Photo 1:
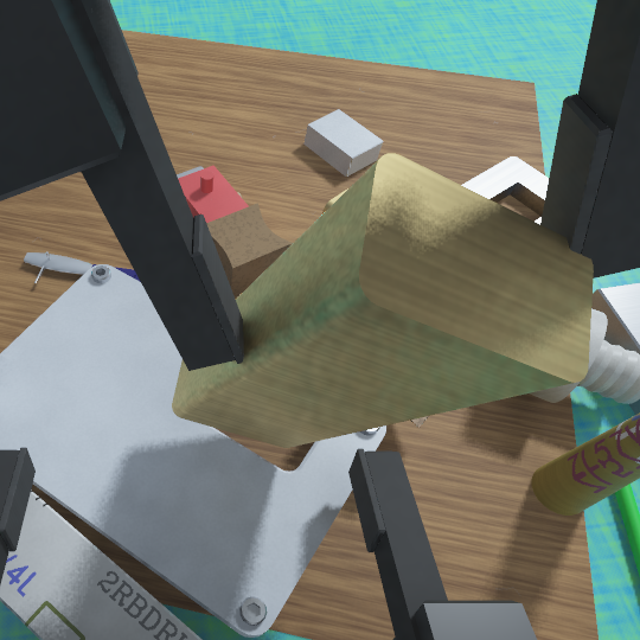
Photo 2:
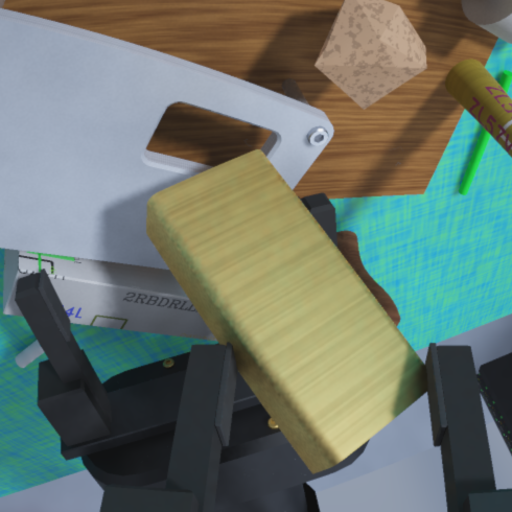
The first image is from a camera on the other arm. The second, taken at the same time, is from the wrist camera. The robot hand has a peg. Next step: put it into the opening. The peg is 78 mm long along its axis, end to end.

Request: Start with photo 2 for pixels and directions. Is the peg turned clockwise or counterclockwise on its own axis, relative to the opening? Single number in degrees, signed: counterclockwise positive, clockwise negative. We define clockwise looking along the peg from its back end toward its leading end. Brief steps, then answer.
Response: Across its leading end, its midline runs from [146, 218] to [256, 168]
Matched to the opening, that would run from [152, 200] to [246, 185]
So it's rolled about 25° counterclockwise
Answer: 25
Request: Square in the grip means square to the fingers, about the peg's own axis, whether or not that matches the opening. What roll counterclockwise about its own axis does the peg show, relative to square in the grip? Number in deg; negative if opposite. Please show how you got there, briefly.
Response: Across its leading end, its midline runs from [146, 218] to [256, 168]
Square in the fingers, that would run from [150, 229] to [257, 155]
So it's rolled about 23° clockwise
Answer: -23
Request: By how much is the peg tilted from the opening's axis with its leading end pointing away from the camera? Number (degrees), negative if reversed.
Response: -20
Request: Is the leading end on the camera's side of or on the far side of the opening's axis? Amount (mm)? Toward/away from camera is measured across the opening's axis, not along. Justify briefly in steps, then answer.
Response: Photo 2: leading end at [203, 191], opening at [212, 147]
Photo 1: leading end at [241, 396], opening at [256, 413]
Let g be the gap along the axis, d the offset away from photo 2's camera, and s the offset to the right in photo 2
s ≈ -6.1 mm
In photo 2 it looks 10.8 mm out along the axis: 0.63 g + 0.77 d + 0.02 s = 10.8
In photo 1 it looks 3.5 mm out along the axis: 0.49 g - 0.82 d + 0.29 s = 3.5
Solving: g = 14.6 mm, d = 2.3 mm
Answer: Far side, 2.3 mm
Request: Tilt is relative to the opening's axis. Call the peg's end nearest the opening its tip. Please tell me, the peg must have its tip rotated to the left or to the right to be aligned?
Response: To the right.
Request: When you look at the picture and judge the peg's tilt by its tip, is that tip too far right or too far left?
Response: The tip is too far left.
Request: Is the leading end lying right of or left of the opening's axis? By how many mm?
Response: Left, 6.1 mm
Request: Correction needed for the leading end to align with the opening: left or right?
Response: Right
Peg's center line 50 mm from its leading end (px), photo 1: [353, 339]
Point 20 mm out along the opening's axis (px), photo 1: [265, 376]
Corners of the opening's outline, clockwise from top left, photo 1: [224, 359], [329, 419], [293, 474], [184, 408]
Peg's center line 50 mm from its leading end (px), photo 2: [309, 338]
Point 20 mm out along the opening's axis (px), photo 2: [227, 192]
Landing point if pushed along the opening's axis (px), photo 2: [194, 159]
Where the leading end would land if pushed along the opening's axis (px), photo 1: [237, 422]
